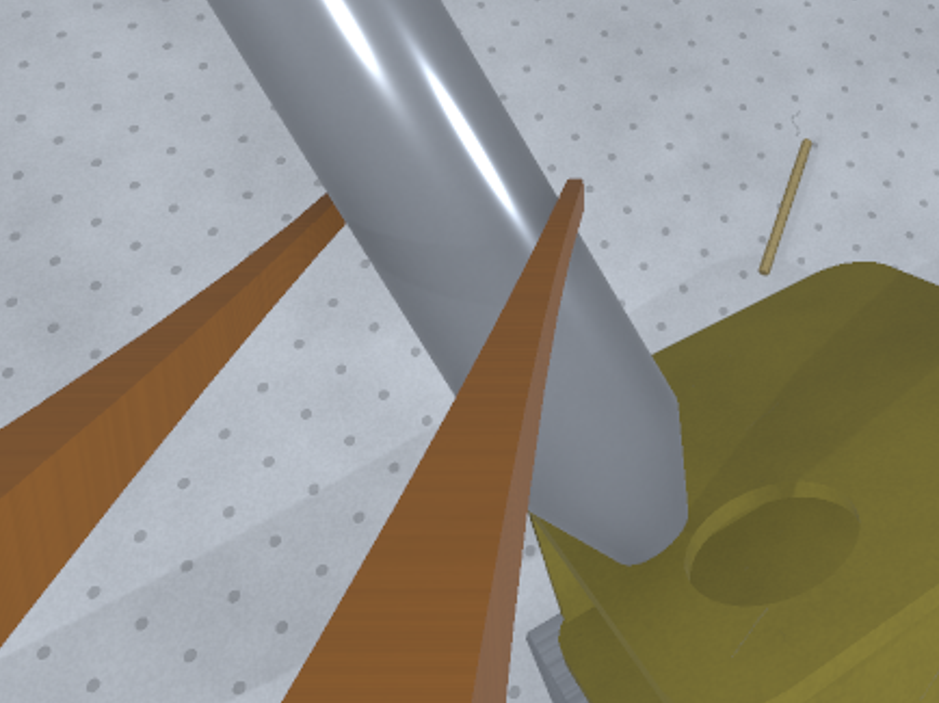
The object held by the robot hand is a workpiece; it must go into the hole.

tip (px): [652, 533]
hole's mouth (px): [771, 539]
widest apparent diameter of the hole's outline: 181 px
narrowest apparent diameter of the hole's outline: 114 px
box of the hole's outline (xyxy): [685, 481, 859, 606]
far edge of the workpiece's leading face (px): [649, 512]
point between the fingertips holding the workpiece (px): [465, 190]
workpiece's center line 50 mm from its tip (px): [476, 244]
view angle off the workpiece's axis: 62.8 degrees
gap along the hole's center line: 5.4 mm
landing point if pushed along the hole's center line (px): [661, 565]
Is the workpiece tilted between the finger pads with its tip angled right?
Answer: yes
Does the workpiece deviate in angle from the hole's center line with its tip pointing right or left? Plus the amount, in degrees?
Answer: right, 13.5 degrees
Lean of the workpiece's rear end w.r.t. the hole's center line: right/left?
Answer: left
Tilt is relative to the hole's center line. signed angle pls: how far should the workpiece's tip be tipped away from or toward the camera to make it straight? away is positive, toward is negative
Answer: +4.3°
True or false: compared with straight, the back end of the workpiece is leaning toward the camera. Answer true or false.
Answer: false
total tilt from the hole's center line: 14.1 degrees
